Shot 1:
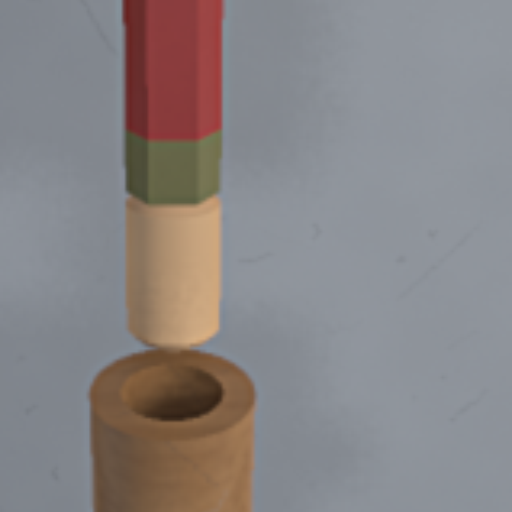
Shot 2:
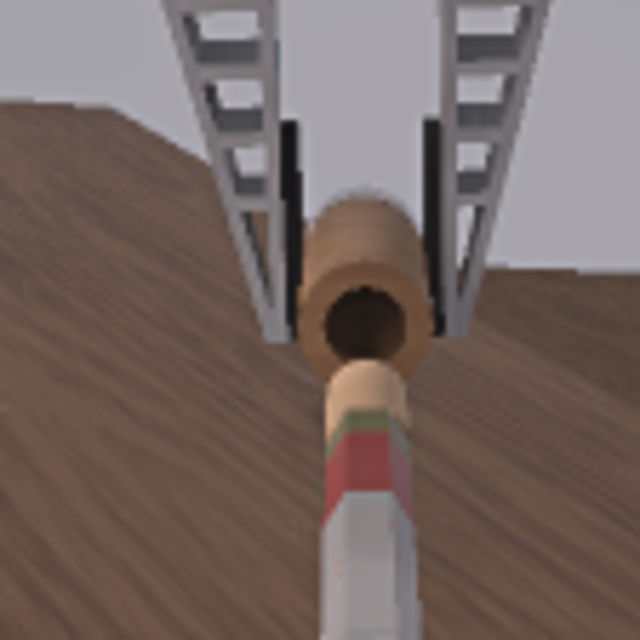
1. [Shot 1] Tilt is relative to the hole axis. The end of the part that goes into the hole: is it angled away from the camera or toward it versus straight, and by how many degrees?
Toward the camera, 6°

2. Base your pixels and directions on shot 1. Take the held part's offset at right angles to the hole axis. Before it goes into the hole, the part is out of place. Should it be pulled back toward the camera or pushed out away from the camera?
Pulled back

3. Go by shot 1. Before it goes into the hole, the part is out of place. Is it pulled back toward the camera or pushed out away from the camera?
Pushed out
